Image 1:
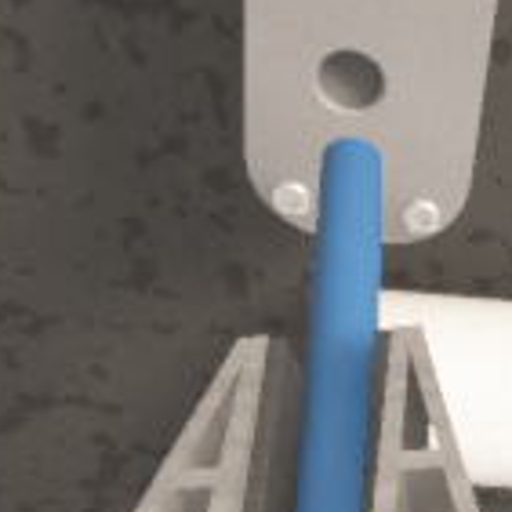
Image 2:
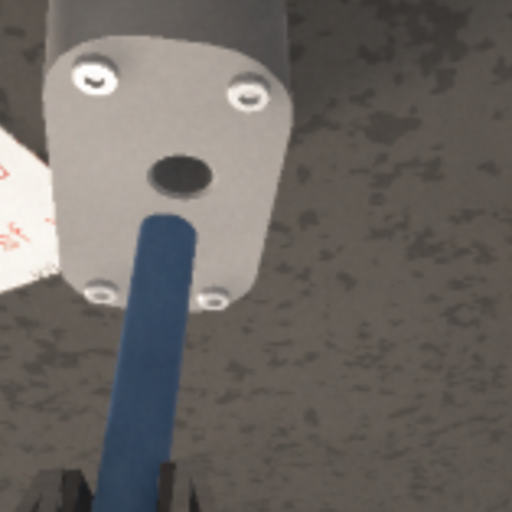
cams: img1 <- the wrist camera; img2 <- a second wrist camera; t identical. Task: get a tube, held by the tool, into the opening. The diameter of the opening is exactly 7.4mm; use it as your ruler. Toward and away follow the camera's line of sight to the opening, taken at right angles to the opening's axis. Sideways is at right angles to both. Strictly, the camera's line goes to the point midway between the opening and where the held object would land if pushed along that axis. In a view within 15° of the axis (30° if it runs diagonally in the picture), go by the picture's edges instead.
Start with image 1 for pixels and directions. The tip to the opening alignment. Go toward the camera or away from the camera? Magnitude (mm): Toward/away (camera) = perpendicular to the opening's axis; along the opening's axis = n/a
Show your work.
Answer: Image 1: tip at (351, 161), opening at (349, 83)
Image 2: tip at (168, 233), opening at (182, 178)
Let g be the gap along the axis, d the offset away from image 1's camera, and s the offset to the right in image 1
s ≈ 2.6 mm
In image 1 it looks 8.1 mm out along the axis: 0.46 g + 0.89 d - 0.02 s = 8.1
In image 2 it looks 6.2 mm out along the axis: 0.79 g - 0.6 d - 0.15 s = 6.2
Solving: g = 11.0 mm, d = 3.5 mm
Answer: toward, 3.5 mm
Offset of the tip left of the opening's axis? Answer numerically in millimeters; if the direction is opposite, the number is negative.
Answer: -2.6
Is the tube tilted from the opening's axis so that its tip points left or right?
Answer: left
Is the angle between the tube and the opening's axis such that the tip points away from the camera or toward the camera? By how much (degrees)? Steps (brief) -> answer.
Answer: If it were straight, the tube would be seen about 31° from end-on
It's seen about 38° from end-on
Its rear end leans 38 - 31 = 7° away from the camera, so its tip points toward the camera
Answer: toward, 7°
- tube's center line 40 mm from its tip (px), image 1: (339, 454)
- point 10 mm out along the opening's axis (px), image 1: (337, 123)
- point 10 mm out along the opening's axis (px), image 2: (183, 247)
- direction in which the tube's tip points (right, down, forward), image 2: [-0.02, -0.85, 0.53]
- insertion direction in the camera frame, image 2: [-0.09, -0.92, 0.38]
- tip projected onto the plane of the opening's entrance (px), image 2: (168, 155)
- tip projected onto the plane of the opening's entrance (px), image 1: (364, 115)
